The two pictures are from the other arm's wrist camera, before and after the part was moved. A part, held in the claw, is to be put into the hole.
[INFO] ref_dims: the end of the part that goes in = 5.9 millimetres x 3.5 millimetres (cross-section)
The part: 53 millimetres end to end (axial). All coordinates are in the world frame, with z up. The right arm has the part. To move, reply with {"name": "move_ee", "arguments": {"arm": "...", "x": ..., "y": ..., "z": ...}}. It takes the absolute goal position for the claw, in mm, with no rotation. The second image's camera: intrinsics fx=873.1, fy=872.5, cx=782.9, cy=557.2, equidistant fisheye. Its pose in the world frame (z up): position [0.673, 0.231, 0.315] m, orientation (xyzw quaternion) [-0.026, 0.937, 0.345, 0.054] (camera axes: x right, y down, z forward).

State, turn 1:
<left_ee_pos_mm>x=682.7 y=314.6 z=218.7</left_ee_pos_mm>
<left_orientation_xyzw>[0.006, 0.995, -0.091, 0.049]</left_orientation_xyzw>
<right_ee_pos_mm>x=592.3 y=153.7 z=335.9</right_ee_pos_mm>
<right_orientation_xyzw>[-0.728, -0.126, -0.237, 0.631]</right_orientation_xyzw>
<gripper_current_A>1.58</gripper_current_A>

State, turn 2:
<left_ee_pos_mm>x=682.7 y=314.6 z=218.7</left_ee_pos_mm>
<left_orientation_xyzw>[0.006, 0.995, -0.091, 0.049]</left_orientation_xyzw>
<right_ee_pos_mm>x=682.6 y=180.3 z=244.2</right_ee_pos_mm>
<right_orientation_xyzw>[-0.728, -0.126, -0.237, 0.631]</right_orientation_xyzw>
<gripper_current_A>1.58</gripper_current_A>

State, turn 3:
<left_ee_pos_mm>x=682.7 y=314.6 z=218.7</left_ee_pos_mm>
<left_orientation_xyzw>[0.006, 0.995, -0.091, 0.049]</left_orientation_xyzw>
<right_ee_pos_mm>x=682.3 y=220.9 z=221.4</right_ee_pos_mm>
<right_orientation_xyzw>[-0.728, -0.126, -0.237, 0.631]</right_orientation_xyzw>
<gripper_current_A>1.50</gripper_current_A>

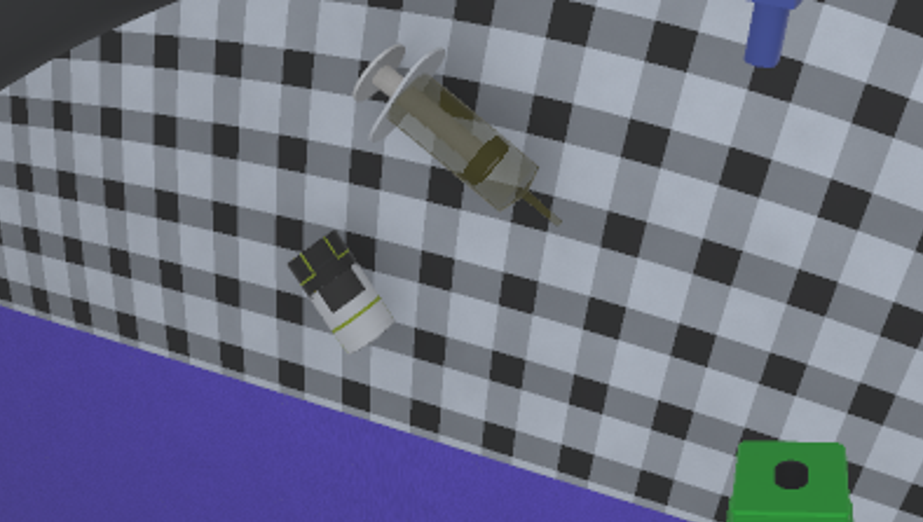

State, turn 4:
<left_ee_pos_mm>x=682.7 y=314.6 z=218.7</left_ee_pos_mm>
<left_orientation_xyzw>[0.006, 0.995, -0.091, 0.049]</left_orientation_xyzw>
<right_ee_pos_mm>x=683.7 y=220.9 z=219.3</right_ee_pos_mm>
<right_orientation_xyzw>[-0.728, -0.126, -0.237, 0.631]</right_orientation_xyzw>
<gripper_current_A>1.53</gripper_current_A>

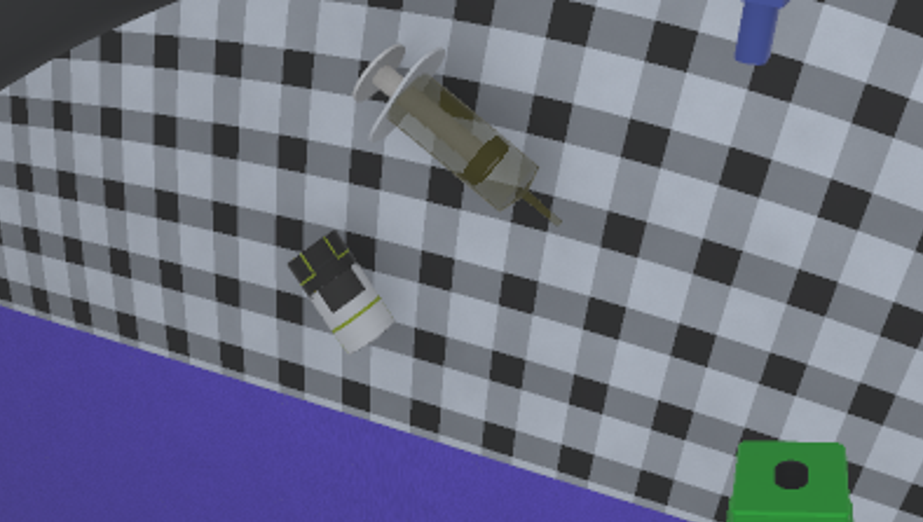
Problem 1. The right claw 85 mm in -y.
{"name": "move_ee", "arguments": {"arm": "right", "x": 683.7, "y": 135.9, "z": 219.3}}
